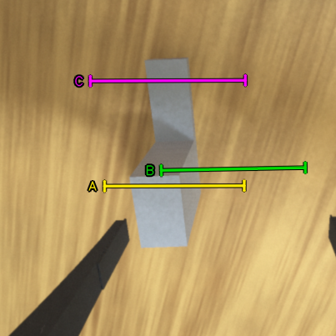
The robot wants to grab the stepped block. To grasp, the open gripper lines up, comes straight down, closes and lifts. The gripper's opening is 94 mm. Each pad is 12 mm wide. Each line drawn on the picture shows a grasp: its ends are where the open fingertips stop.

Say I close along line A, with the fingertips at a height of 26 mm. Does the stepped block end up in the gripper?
Yes
